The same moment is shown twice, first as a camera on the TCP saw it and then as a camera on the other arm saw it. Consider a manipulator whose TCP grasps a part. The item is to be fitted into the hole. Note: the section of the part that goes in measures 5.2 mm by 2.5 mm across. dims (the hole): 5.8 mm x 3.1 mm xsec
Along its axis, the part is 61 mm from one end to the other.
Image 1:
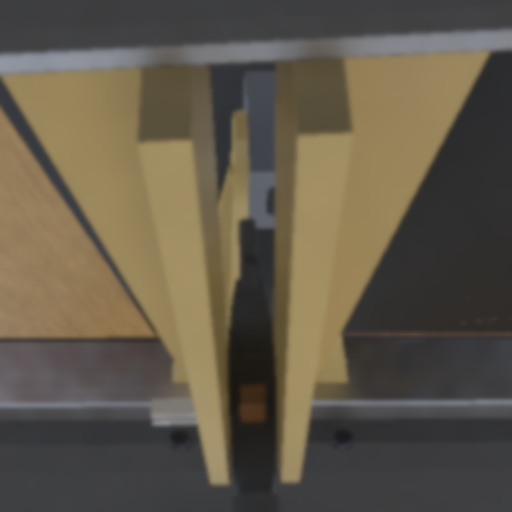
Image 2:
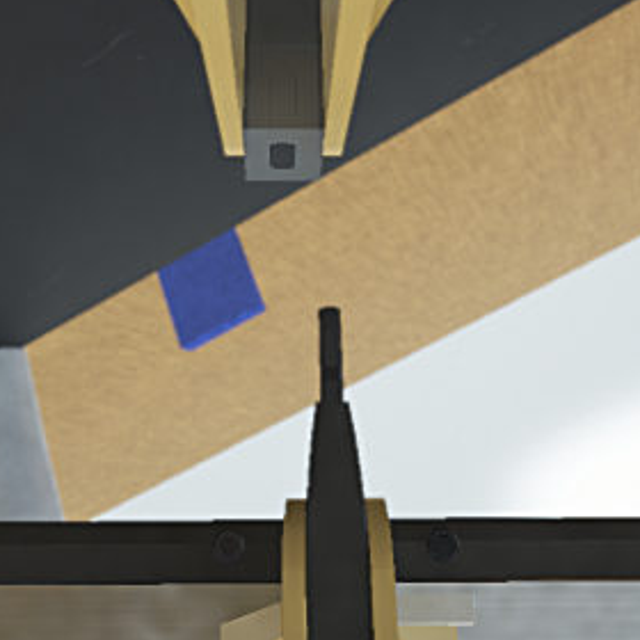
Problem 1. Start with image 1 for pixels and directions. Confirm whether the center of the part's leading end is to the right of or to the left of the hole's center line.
left
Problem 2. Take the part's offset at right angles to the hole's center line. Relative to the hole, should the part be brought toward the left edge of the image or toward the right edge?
It should be brought toward the right edge.
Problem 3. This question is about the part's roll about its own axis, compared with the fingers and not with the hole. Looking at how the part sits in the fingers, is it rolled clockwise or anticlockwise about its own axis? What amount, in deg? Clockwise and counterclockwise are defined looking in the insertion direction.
0°
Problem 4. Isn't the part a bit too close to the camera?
Yes
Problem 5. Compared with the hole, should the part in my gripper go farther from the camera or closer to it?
It should go farther from the camera.
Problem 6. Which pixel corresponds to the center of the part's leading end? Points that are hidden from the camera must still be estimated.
(247, 231)
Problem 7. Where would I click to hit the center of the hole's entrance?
(276, 201)
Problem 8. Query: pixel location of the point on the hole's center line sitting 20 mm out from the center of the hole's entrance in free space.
(282, 300)
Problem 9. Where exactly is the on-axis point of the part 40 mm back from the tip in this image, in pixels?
(255, 494)
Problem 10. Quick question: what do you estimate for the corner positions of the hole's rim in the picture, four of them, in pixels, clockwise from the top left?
(267, 187), (287, 186), (284, 215), (265, 215)
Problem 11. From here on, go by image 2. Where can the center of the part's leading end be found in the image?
(329, 315)
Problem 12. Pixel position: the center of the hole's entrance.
(283, 156)
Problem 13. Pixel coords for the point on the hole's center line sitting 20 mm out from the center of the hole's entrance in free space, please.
(283, 331)
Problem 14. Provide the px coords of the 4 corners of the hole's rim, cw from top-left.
(269, 143), (297, 143), (296, 168), (270, 168)
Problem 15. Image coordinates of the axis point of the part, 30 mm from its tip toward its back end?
(339, 629)
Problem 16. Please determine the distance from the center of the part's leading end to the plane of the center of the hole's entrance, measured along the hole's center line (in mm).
15.2 mm
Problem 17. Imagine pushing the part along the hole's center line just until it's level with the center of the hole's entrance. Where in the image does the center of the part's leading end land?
(325, 192)
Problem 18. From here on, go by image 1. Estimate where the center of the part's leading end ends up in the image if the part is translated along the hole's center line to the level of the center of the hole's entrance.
(244, 155)
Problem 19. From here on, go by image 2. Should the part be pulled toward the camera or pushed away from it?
pulled
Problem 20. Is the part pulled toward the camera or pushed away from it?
pushed
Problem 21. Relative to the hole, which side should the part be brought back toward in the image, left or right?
Left
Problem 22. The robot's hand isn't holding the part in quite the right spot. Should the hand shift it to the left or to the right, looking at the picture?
It should shift it to the left.
